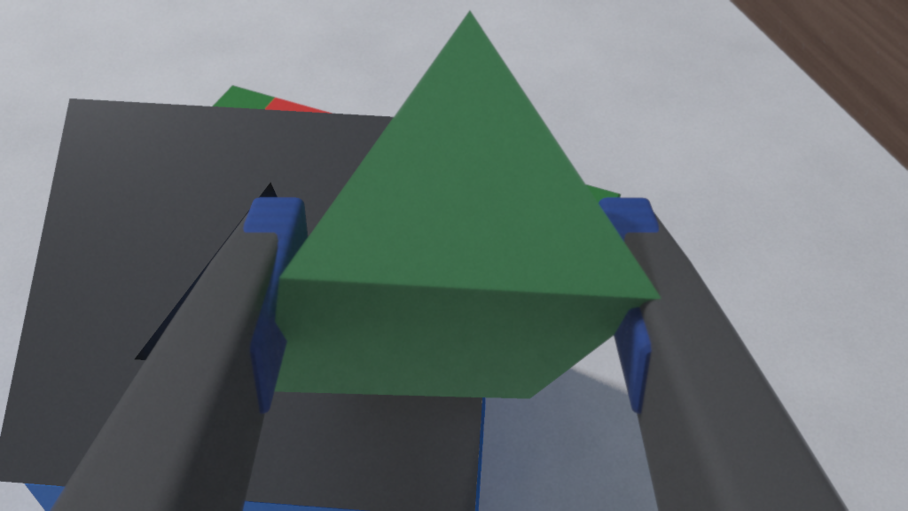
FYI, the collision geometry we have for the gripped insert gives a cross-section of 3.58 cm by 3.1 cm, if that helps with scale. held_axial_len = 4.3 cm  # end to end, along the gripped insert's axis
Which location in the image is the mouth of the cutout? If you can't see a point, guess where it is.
[254, 303]

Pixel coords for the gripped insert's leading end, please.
[402, 322]

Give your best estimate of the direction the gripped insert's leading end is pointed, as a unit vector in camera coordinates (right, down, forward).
[-0.22, 0.37, 0.90]

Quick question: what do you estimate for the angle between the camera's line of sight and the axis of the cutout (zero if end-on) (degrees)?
19°

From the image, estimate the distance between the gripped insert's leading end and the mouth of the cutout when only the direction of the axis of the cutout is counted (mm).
19.6 mm

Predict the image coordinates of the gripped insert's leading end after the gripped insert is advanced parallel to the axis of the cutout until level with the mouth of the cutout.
[413, 344]

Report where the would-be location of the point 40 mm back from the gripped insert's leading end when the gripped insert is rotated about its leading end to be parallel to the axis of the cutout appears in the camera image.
[366, 244]

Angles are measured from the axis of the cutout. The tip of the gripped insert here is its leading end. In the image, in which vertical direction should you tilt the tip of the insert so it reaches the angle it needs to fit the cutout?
Up

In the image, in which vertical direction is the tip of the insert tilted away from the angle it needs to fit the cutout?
Down

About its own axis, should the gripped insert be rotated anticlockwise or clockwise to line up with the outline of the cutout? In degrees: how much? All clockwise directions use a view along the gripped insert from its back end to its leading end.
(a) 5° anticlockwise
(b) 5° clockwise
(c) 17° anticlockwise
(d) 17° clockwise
b

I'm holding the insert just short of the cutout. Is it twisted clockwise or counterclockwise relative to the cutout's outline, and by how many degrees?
Counterclockwise, 5 degrees.

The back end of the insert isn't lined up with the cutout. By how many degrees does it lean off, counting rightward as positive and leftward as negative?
+14°

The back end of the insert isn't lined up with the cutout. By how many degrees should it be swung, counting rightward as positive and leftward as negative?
-14°

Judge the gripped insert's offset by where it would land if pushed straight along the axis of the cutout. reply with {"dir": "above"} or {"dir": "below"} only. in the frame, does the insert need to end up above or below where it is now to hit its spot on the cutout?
{"dir": "above"}

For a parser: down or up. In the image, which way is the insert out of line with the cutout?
down
